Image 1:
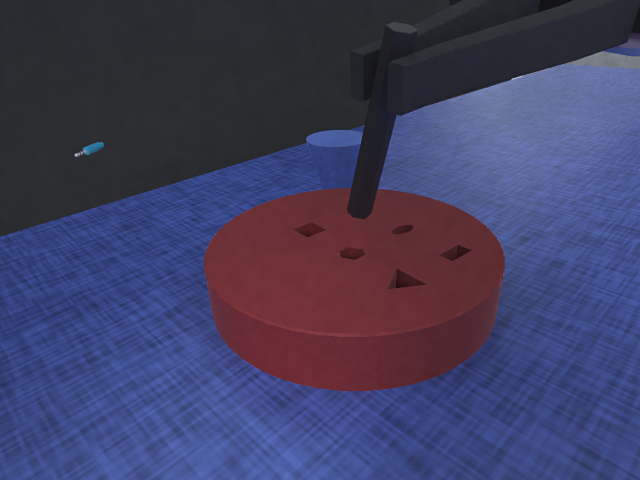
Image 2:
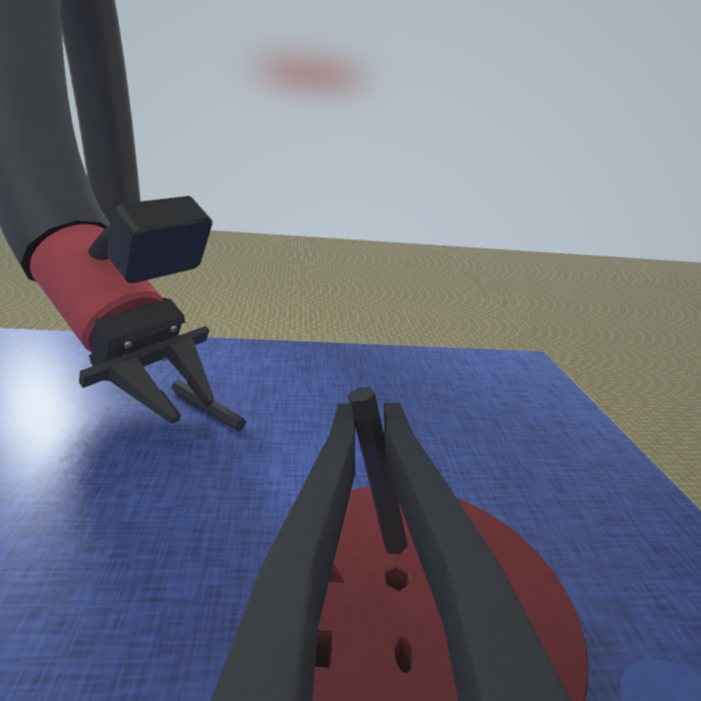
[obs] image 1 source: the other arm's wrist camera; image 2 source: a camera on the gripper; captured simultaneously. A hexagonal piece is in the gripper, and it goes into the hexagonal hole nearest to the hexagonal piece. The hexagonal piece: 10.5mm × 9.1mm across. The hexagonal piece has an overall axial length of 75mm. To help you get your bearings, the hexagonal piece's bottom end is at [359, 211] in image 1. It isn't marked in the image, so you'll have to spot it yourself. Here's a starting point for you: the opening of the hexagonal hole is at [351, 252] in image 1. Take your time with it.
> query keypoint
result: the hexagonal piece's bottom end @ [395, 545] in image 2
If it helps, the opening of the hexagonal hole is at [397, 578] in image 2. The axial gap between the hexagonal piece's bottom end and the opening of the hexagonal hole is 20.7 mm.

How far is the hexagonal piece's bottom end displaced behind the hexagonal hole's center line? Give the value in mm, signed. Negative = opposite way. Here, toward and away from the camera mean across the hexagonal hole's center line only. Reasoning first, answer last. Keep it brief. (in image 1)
Image 1: lower end at [359, 211], hexagonal hole at [351, 252]
Image 2: lower end at [395, 545], hexagonal hole at [397, 578]
Let g be the gap along the axis, d the offset away from image 1's camera, and s the offset to the right in image 1
s ≈ 3.2 mm
In image 1 it looks 17.1 mm out along the axis: 0.87 g + 0.49 d = 17.1
In image 2 it looks -3.1 mm across the axis (right is positive): 0.87 d - 0.49 s = -3.1
Solving: g = 20.6 mm, d = -1.8 mm
Answer: -1.8
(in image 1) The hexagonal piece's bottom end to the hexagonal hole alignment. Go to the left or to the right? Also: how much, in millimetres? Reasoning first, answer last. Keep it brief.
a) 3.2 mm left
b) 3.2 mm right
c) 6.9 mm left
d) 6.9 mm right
Lower end at [359, 211], hexagonal hole at [351, 252]
Gap along the axis ≈ 20.7 mm
Pushed straight in, it lands at [358, 254]
Its miss has a component of 7.2 px to the right
Scale that way ≈ 2.25 px/mm
Offset = 7.2 / 2.25 = 3.2 mm
Answer: a
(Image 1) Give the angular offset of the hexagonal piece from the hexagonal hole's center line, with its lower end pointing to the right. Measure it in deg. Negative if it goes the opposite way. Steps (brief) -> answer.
Lower end at [359, 211]
50 mm back along its center line: [384, 101]
If it were straight, that would be at [359, 89]
The difference has a component of 24.5 px to the right
At about 2.78 px/mm, that's 24.5 / 2.78 = 8.8 mm
Its tail end leans asin(8.8 / 50) = 10° that way, so its lower end points to the left
Answer: -10
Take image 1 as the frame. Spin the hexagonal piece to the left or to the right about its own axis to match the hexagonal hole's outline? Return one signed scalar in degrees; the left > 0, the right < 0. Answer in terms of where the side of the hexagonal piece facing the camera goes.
16
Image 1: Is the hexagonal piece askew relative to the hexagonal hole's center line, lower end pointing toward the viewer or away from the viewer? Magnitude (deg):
away, 14 degrees
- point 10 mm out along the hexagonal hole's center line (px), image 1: [351, 232]
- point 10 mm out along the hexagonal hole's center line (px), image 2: [400, 562]
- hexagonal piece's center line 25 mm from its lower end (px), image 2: [385, 499]
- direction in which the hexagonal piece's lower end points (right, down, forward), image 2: [0.21, 0.90, 0.38]
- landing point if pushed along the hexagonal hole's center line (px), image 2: [389, 579]
